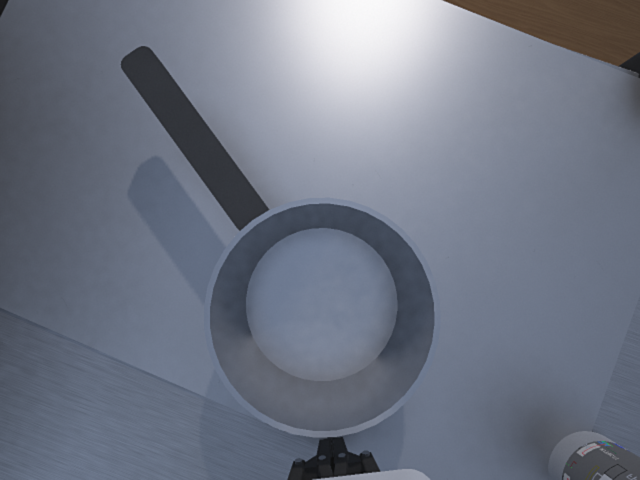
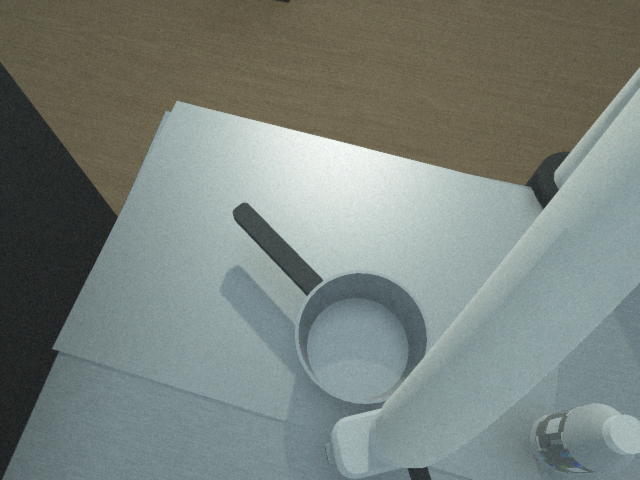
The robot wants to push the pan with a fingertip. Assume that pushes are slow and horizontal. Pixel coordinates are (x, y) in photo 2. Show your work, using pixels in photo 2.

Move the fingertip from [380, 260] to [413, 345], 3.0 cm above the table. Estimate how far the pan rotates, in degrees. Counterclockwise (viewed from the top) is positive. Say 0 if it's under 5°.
Center of mass: [353, 336]
Looking along the push, its line passes 5.8 cm left of the center of mass.
Pushing on the left turns it clockwise.
Answer: -48
